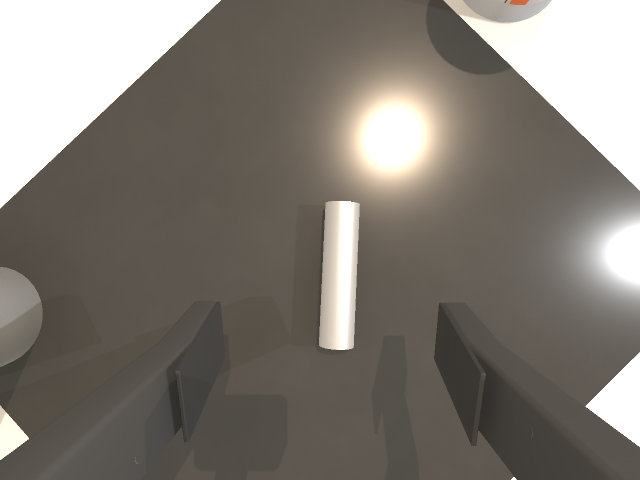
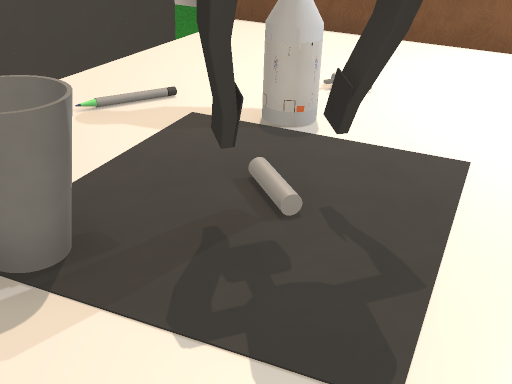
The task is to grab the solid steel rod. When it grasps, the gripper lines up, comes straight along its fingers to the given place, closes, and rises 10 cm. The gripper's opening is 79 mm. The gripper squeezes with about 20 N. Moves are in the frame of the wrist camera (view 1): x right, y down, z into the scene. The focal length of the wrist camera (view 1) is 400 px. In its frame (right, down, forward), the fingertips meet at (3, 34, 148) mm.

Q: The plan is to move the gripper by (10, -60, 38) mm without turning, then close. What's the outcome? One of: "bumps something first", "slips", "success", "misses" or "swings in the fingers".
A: misses

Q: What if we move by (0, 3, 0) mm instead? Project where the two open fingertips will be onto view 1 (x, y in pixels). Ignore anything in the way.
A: (223, 338) and (436, 339)

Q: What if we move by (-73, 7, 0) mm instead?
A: (26, 348) and (237, 349)

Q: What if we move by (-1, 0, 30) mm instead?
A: (236, 314) and (413, 315)

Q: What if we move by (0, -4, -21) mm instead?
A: (207, 332) and (455, 334)

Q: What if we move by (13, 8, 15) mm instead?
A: (263, 341) and (457, 343)
